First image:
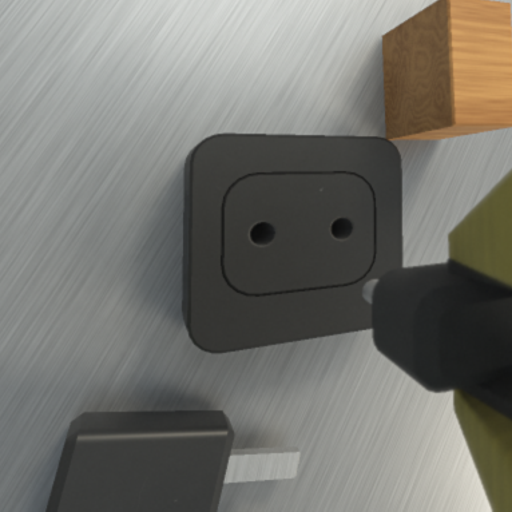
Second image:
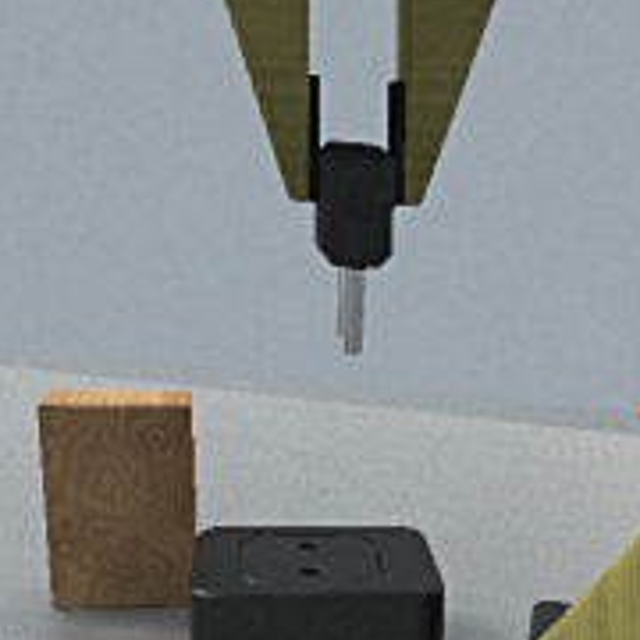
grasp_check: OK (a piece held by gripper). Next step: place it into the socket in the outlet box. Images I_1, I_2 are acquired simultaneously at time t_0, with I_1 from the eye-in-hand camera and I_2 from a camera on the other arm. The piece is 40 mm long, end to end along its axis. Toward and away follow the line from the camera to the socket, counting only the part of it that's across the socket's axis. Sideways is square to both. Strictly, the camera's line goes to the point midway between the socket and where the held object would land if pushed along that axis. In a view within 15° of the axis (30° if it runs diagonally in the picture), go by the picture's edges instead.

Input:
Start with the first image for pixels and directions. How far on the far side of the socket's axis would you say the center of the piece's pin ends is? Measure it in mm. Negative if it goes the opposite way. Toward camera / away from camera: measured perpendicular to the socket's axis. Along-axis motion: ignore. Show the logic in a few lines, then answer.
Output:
The first image: tip at (419, 283), socket at (304, 231)
The second image: tip at (349, 345), socket at (309, 557)
Let g be the gap along the axis, d the offset away from the first image's camera, and s the offset downward in the first image
s ≈ 3.9 mm
In the first image it looks 24.1 mm out along the axis: 0.23 g + 0.97 d - 0.05 s = 24.1
In the second image it looks 45.0 mm out along the axis: 0.96 g + 0.27 d - 0.09 s = 45.0
Solving: g = 43.1 mm, d = 14.8 mm
Answer: 14.8

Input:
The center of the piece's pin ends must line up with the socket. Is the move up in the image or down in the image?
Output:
up

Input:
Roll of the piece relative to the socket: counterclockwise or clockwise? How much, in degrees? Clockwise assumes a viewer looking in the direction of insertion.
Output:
1° counterclockwise

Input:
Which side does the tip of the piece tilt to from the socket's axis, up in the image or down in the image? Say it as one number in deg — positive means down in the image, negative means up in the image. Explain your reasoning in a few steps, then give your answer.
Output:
Tip at (419, 283)
30 mm back along its center line: (491, 313)
If it were straight, that would be at (495, 308)
The difference has a component of 5.8 px down in the image
At about 6.63 px/mm, that's 5.8 / 6.63 = 0.9 mm
Its rear end leans asin(0.9 / 30) = 2° that way, so its tip points up in the image
Answer: -2
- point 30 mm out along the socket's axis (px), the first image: (337, 239)
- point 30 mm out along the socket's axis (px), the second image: (308, 417)
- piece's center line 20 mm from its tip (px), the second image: (351, 247)
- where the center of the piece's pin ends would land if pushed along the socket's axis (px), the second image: (348, 541)
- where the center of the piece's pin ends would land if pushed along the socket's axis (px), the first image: (354, 262)

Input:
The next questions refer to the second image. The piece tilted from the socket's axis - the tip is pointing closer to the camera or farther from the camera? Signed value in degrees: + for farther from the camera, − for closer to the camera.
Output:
1

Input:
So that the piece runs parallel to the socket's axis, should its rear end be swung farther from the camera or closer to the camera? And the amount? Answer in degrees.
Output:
1° farther

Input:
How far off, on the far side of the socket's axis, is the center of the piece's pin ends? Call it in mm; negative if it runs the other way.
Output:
12.9
